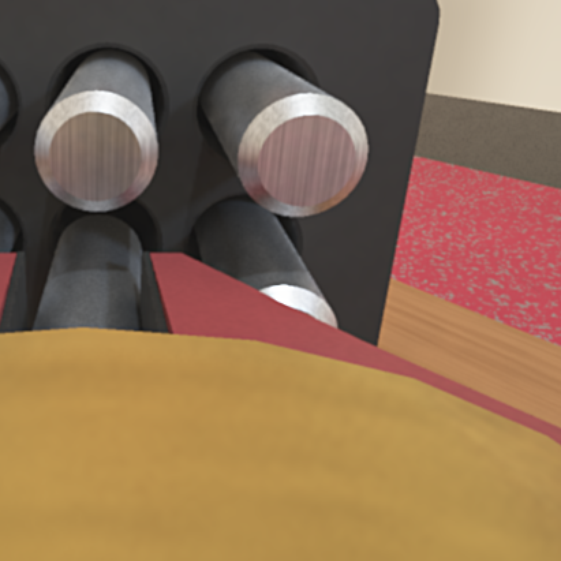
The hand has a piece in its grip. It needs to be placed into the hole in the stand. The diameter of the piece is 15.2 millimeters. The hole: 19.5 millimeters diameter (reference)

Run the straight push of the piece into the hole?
Yes. It's lined up and straight, so push it straight in.
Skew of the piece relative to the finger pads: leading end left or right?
Right
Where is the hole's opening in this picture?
(104,243)
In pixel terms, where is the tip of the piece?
(99,249)
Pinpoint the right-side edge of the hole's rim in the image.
(157,250)
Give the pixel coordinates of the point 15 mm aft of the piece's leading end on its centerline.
(94,287)
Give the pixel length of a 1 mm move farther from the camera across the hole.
5.1
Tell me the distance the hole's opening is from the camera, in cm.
11.5 cm
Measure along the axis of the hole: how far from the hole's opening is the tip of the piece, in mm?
1.1 mm
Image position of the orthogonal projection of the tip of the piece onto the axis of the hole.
(104,245)
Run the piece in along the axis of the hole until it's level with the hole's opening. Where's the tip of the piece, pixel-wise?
(100,247)
